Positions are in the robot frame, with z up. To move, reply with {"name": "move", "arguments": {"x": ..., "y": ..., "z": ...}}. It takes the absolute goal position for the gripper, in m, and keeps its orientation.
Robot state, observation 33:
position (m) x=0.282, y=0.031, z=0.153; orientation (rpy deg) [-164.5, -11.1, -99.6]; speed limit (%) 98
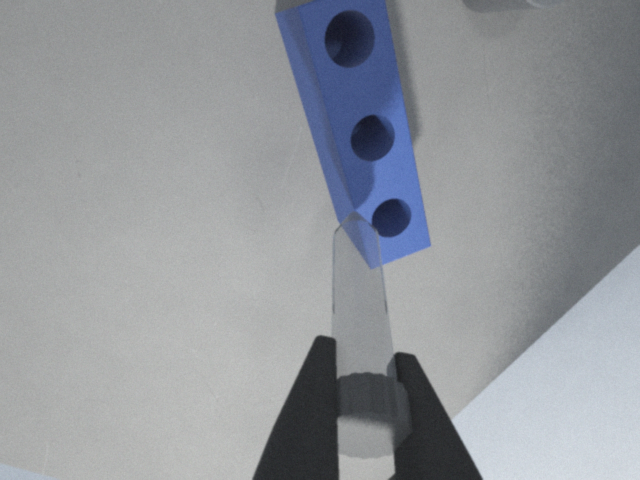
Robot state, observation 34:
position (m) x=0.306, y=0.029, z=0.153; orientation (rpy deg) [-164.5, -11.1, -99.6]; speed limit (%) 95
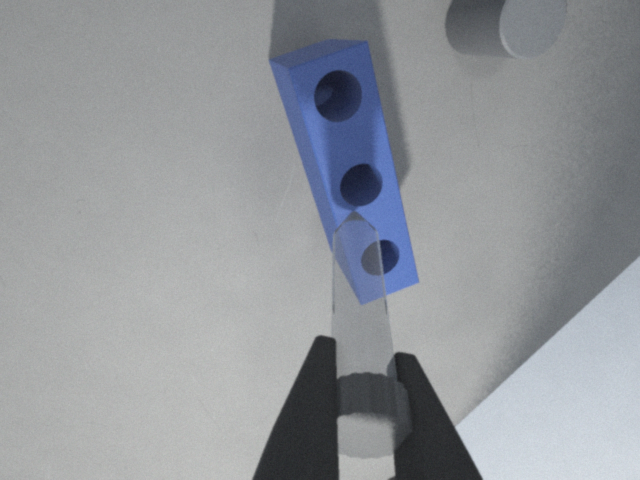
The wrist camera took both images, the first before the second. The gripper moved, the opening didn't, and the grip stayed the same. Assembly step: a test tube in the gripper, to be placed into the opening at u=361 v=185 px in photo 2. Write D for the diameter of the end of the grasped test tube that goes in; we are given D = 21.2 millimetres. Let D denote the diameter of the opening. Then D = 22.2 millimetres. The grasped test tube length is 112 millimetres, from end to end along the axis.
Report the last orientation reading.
[-164.5, -11.1, -99.6]
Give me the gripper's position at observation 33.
x=0.282, y=0.031, z=0.153
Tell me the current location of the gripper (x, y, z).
x=0.306, y=0.029, z=0.153
